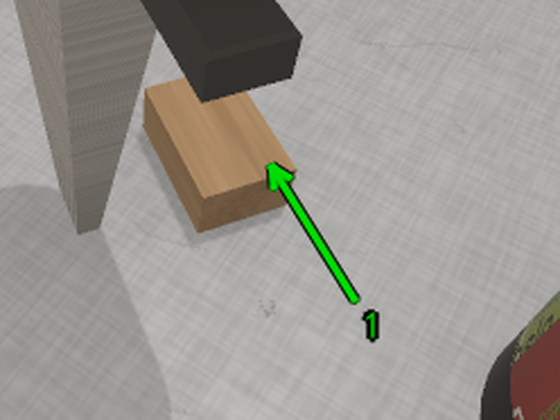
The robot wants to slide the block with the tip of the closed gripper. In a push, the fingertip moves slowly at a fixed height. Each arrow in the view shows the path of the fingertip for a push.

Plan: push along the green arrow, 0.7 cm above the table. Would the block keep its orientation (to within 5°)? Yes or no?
No
